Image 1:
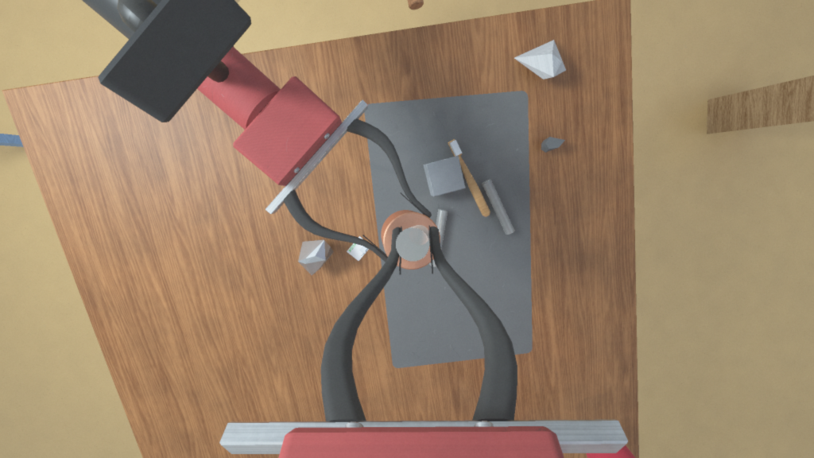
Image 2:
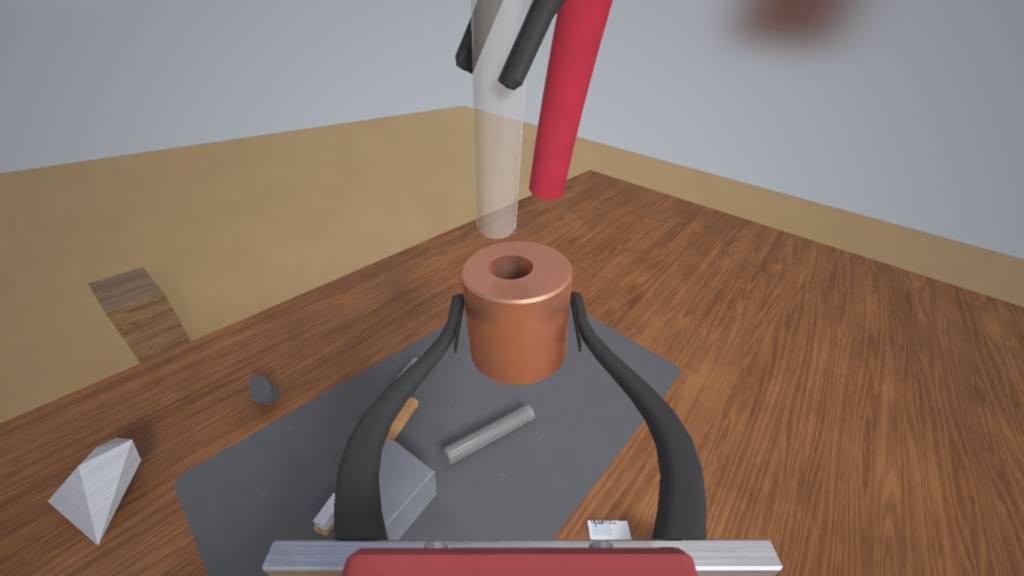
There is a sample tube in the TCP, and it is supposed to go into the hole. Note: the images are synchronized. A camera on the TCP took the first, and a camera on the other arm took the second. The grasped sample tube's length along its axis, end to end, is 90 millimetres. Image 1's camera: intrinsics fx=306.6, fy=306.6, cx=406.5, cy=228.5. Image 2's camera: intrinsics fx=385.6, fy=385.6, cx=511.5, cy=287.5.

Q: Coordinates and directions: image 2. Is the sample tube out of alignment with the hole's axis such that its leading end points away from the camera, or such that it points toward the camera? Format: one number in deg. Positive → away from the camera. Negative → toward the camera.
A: +12

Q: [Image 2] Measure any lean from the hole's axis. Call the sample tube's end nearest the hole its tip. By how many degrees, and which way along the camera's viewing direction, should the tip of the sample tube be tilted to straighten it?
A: 12° toward the camera

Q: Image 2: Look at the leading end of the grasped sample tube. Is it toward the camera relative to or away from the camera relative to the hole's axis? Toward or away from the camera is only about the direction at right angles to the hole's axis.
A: Toward

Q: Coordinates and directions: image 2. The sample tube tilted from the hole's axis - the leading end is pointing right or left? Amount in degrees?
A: Left, 4 degrees
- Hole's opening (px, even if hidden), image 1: [414, 239]
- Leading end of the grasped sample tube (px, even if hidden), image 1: [419, 235]
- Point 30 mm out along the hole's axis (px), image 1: [421, 245]
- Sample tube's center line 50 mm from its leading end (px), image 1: [416, 239]
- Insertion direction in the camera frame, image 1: [-0.12, -0.10, 0.99]
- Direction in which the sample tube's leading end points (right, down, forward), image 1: [0.07, -0.03, 1.00]
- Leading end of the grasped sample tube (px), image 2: [496, 227]
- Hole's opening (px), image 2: [510, 266]
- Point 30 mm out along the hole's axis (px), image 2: [508, 198]
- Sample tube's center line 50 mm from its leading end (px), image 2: [499, 86]
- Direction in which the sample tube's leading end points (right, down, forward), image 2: [-0.05, 0.68, 0.74]
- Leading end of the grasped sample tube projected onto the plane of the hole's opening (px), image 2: [498, 272]
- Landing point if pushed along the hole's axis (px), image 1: [415, 231]

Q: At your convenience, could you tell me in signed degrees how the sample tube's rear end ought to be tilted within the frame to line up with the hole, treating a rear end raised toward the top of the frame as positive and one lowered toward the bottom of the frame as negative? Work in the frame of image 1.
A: -4°
